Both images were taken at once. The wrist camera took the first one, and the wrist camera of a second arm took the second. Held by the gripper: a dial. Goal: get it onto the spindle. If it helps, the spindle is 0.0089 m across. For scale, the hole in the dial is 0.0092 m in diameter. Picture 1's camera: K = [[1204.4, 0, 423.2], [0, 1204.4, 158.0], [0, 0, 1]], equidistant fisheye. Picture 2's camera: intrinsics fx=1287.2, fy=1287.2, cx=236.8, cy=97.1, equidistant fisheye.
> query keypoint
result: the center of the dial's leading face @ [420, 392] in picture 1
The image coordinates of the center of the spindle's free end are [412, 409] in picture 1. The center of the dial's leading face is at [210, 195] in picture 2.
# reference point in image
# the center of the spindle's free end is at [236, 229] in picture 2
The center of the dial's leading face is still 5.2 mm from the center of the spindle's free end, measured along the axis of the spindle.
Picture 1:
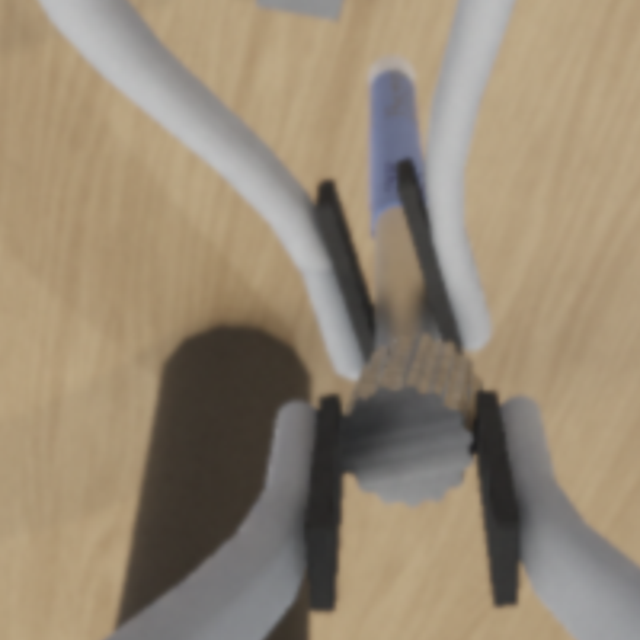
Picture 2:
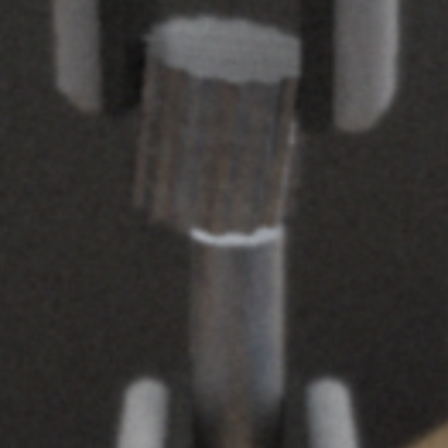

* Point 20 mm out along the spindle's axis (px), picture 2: [236, 24]
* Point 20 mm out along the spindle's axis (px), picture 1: [418, 507]

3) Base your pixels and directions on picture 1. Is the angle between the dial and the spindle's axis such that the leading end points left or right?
Right

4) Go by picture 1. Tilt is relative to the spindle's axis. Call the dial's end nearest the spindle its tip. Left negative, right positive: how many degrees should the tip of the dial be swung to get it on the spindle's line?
-9°

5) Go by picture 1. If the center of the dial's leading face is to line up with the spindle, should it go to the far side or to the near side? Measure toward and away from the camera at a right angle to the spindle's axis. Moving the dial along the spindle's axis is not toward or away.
Far side

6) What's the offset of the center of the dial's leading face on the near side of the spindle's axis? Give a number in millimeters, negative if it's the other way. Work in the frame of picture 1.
5.9
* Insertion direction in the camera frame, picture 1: [-0.04, -0.37, 0.93]
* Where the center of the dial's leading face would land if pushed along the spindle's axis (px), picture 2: [210, 249]
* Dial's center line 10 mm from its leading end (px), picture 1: [409, 429]
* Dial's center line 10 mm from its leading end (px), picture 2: [223, 95]
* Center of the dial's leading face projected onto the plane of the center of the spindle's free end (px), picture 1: [419, 369]

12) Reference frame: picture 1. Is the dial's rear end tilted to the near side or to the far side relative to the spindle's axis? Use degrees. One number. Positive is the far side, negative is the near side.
-9

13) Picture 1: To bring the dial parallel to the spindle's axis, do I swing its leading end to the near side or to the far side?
Near side
